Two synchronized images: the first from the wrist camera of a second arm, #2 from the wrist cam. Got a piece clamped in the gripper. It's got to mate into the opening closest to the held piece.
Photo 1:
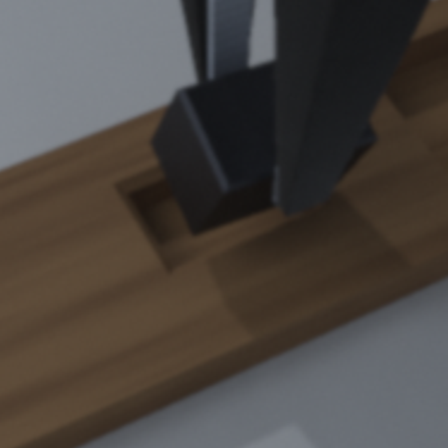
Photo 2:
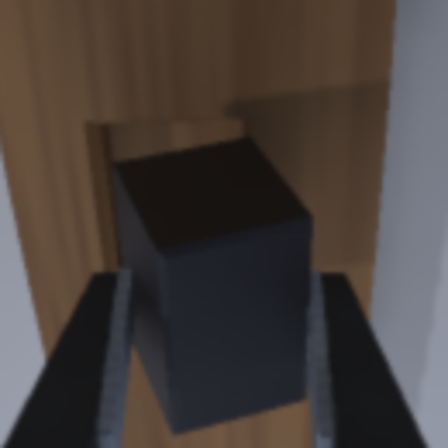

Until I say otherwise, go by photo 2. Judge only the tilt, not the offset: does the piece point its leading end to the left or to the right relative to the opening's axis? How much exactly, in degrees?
Left, 19.3 degrees
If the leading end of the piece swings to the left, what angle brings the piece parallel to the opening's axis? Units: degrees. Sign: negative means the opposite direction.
-19.3
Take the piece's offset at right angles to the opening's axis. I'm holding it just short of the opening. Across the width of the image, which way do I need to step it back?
To the left.
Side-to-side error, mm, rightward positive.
2.0 mm
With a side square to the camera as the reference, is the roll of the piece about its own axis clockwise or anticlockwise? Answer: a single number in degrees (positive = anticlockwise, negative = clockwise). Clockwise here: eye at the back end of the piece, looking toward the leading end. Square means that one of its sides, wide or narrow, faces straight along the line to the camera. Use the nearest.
-21.0
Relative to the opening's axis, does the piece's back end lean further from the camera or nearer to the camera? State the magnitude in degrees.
Nearer, 8.3 degrees
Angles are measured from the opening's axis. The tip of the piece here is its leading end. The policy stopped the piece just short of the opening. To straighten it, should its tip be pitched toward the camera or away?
Its tip should be pitched toward the camera.
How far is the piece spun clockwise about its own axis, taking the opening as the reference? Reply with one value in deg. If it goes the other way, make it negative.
+1.1
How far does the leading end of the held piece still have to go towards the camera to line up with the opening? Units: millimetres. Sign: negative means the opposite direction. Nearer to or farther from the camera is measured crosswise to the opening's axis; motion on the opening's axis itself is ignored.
-3.2
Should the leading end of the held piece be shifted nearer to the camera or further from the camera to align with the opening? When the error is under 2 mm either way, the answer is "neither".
Further
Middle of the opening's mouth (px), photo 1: (222, 194)
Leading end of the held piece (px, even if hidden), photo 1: (242, 166)
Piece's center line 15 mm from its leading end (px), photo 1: (266, 133)
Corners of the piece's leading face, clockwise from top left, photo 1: (154, 146), (289, 102), (328, 185), (193, 233)
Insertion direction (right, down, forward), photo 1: [-0.01, 0.50, 0.87]
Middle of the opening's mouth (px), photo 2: (174, 214)
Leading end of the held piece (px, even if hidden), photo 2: (185, 238)
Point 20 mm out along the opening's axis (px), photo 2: (166, 304)
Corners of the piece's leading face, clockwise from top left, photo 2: (116, 163), (242, 139), (245, 303), (134, 329)
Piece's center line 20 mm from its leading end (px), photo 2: (232, 320)
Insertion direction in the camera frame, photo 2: [0.00, -0.60, 0.80]
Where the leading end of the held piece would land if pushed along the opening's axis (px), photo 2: (188, 198)
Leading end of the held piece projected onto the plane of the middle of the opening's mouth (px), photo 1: (241, 197)
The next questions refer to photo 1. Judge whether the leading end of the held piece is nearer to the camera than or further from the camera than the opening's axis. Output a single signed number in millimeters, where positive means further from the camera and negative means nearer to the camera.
-0.6
